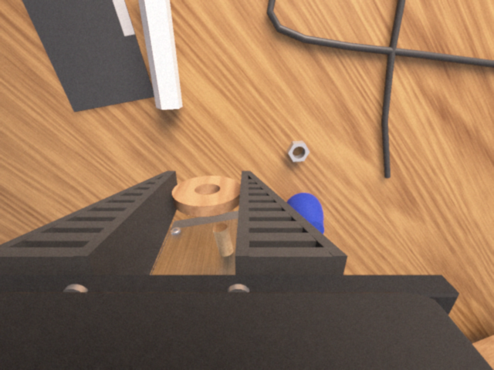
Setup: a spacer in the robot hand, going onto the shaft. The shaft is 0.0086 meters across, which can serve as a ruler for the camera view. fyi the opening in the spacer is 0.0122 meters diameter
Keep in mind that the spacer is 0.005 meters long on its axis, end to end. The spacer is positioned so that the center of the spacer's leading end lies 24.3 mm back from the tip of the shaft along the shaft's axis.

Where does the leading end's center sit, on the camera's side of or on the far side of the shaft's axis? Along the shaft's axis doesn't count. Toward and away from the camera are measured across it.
Camera's side
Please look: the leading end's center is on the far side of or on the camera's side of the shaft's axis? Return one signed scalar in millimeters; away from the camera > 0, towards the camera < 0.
-10.1
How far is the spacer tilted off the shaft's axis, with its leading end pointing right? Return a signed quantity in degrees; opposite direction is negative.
-10
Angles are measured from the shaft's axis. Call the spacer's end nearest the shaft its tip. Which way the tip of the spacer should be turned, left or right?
It should be turned to the right.
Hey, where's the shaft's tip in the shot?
(219, 227)
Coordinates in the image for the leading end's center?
(208, 199)
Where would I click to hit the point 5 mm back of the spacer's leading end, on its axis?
(207, 189)
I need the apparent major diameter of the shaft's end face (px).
15
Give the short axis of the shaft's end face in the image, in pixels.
8
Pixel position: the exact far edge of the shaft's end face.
(218, 223)
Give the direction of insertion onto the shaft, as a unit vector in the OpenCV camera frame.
[0.17, 0.89, 0.42]
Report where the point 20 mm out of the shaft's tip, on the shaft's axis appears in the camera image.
(211, 197)
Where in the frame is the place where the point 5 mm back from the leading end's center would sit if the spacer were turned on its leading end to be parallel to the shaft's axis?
(205, 190)
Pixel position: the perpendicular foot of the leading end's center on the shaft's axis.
(209, 189)
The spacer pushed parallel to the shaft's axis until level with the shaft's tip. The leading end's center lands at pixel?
(219, 238)
